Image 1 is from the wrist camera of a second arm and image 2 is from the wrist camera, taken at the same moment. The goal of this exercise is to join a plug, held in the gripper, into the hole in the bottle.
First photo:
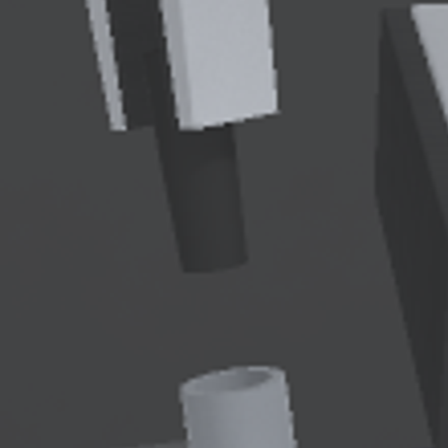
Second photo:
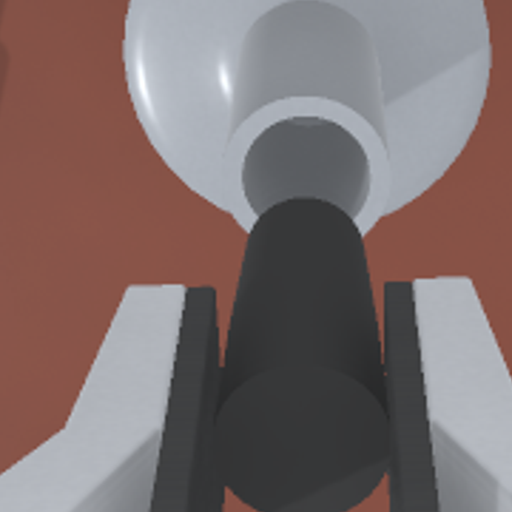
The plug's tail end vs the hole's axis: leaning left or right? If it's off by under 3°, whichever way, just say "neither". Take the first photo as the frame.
neither
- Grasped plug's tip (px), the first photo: (214, 265)
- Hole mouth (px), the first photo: (232, 381)
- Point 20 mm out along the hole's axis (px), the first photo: (214, 262)
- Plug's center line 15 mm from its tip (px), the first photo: (201, 175)
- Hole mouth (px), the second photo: (306, 178)
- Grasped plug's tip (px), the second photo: (305, 253)
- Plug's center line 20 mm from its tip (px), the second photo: (303, 349)
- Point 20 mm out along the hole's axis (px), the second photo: (305, 255)
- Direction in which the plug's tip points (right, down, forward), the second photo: [-0.05, -0.51, 0.86]
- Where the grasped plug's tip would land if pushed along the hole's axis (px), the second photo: (306, 178)
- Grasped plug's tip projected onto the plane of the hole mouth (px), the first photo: (232, 381)
